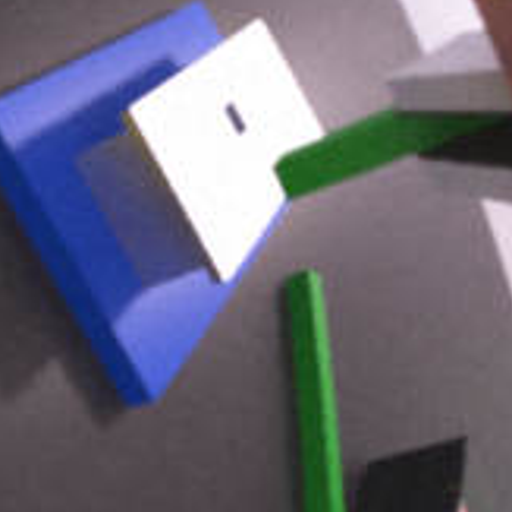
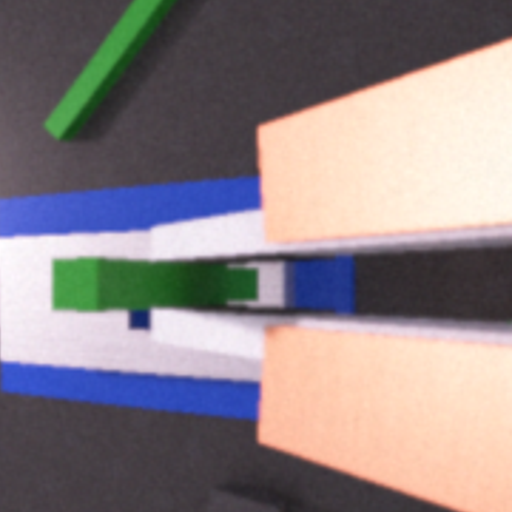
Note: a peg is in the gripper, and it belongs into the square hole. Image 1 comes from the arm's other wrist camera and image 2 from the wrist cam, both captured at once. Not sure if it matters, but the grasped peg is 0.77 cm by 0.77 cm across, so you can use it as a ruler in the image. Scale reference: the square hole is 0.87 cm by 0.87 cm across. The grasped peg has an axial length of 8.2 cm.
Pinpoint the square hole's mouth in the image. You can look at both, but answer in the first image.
x=235, y=118
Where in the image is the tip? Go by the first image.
x=282, y=177
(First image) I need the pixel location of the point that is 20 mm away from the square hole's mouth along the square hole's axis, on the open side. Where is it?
x=306, y=82
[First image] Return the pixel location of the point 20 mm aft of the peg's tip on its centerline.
x=376, y=140
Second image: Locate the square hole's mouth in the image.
x=141, y=314
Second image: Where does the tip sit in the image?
x=243, y=284
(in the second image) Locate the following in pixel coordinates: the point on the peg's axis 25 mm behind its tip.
x=209, y=284
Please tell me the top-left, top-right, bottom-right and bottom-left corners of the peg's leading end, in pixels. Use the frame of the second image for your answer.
x=228, y=267, x=258, y=267, x=258, y=301, x=228, y=300
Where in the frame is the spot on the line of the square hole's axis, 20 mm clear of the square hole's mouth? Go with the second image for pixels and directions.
x=107, y=320
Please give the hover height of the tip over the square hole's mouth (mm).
19.0
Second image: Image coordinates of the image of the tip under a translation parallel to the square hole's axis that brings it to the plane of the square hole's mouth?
x=266, y=280
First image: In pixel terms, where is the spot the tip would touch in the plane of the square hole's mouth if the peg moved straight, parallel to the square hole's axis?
x=202, y=213
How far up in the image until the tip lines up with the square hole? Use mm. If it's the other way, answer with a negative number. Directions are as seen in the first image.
15.5
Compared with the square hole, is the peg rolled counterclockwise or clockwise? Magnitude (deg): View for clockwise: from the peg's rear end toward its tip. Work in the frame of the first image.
Unclear from this view: somewhere between 12° clockwise and 16° counterclockwise. A closer look or another angle would help.
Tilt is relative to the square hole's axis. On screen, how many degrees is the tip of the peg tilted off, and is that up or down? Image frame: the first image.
3°, up
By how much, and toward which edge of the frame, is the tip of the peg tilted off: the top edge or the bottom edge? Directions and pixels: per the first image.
3° toward the top edge
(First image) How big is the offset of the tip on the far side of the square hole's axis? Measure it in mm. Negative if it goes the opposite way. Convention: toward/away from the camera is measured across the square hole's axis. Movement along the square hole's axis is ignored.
-35.4
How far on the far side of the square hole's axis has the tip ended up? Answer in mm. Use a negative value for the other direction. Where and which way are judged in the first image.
-35.4
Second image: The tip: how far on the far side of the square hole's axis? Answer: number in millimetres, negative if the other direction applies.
-38.5
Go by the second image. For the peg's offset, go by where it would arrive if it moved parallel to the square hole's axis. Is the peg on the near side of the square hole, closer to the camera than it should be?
Yes
